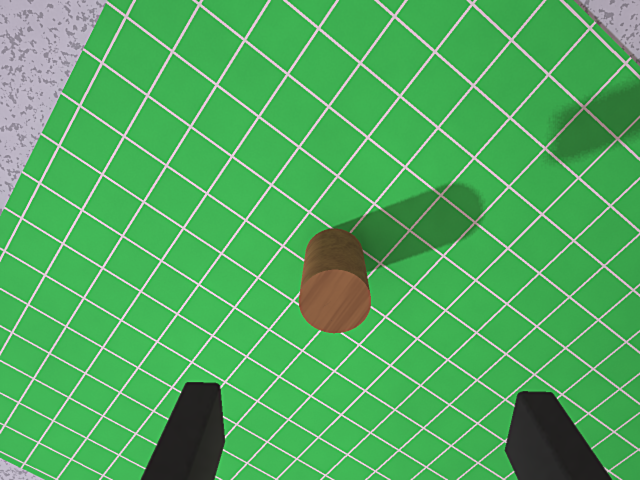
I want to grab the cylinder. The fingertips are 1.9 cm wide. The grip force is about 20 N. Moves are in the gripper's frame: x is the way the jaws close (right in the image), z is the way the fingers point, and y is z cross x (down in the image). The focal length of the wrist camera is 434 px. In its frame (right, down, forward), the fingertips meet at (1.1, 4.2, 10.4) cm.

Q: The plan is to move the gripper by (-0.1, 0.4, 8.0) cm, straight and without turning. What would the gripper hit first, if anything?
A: Nothing
